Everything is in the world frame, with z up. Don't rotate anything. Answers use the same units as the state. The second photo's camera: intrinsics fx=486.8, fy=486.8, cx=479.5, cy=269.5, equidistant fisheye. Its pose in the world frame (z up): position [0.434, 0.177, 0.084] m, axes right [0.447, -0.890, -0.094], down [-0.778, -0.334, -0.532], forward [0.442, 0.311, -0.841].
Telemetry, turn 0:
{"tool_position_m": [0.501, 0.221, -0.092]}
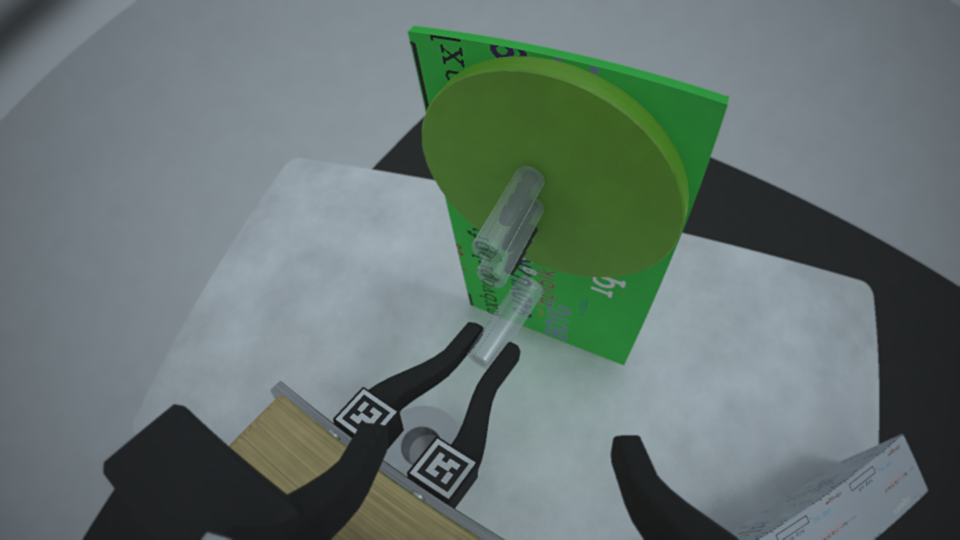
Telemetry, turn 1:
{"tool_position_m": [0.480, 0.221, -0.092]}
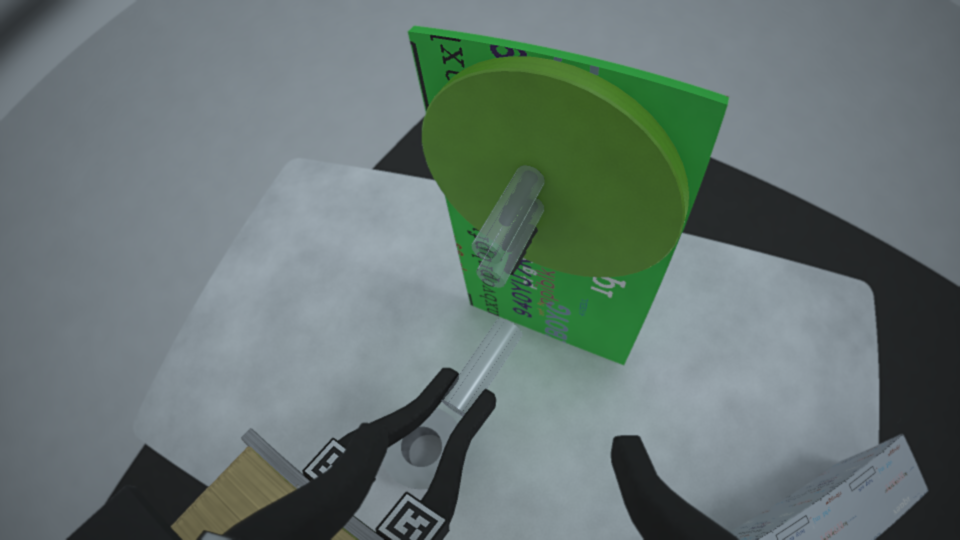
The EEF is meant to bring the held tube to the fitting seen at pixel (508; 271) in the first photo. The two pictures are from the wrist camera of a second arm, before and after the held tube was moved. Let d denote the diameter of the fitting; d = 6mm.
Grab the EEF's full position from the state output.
[0.480, 0.221, -0.092]
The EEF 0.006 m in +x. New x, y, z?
[0.486, 0.221, -0.092]
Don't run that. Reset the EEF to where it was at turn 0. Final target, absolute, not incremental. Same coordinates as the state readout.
[0.501, 0.221, -0.092]
